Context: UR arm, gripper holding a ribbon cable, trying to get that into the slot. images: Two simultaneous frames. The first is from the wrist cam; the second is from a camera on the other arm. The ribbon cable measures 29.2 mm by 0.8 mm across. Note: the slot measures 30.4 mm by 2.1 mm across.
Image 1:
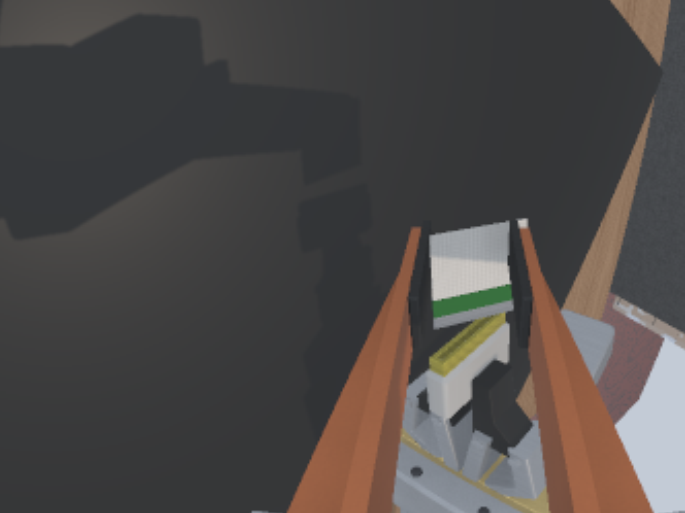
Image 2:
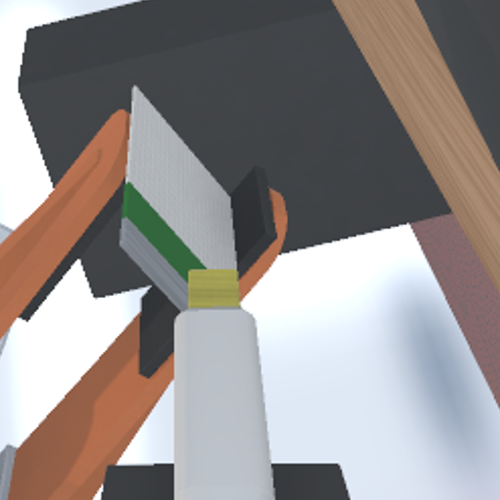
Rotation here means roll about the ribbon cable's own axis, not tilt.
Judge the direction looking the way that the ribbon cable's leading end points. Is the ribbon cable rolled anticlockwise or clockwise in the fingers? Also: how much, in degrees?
anticlockwise, 22.2°
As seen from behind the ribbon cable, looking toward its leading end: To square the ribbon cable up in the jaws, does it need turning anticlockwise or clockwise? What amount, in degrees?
clockwise, 22.2°
